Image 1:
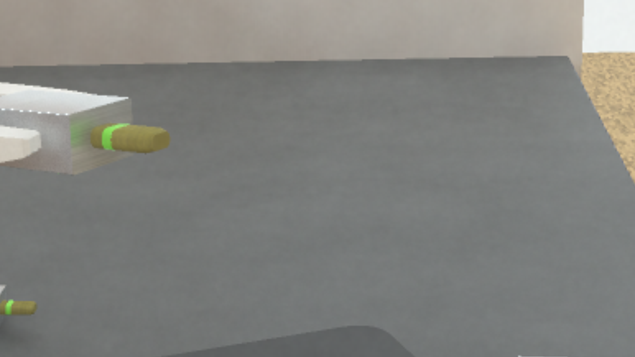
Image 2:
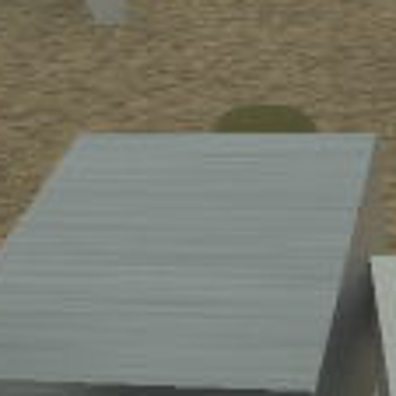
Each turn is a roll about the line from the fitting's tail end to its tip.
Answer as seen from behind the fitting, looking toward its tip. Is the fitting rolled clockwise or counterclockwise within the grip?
counterclockwise

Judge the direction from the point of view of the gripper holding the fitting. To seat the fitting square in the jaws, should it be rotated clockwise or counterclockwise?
clockwise
